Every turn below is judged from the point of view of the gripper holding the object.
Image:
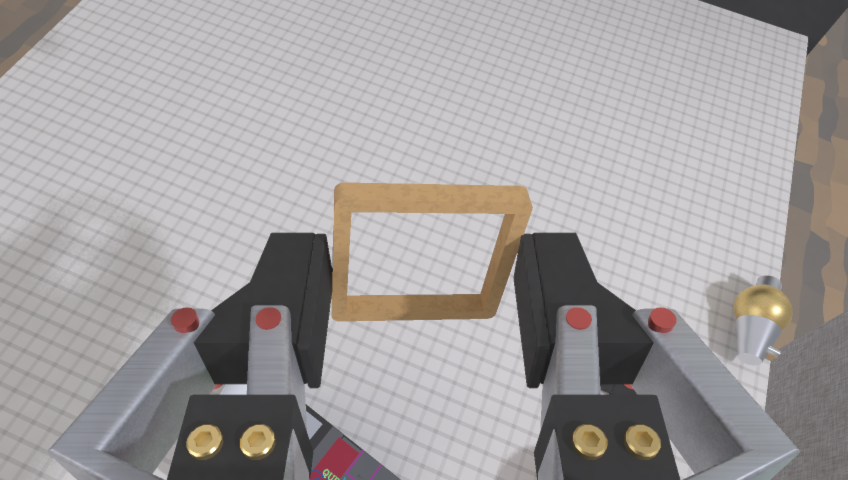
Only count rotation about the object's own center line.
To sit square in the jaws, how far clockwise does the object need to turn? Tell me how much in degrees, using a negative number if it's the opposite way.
-7.0
